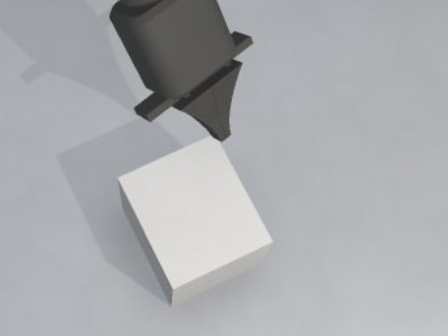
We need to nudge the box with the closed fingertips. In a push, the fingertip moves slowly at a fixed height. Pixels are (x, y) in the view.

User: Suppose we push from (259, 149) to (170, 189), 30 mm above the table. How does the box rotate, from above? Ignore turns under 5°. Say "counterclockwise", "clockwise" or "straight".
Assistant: counterclockwise
